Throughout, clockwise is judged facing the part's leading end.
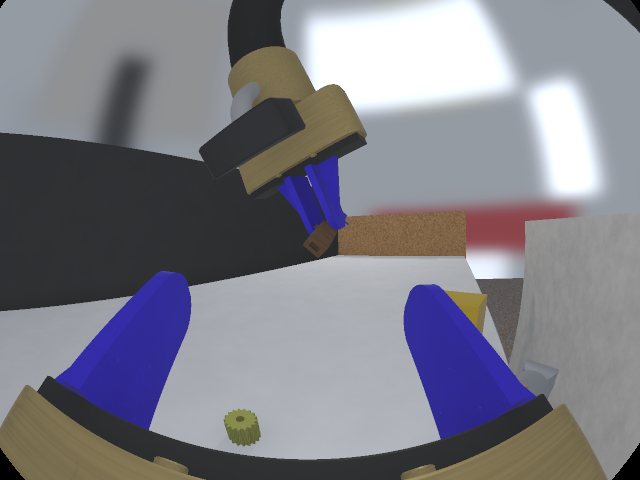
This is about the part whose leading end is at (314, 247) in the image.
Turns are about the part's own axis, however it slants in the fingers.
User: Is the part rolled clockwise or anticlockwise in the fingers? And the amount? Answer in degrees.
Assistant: Anticlockwise, 22.3°
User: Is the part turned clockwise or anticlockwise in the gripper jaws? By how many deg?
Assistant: Anticlockwise, 22.3°
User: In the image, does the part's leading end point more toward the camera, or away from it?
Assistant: Toward
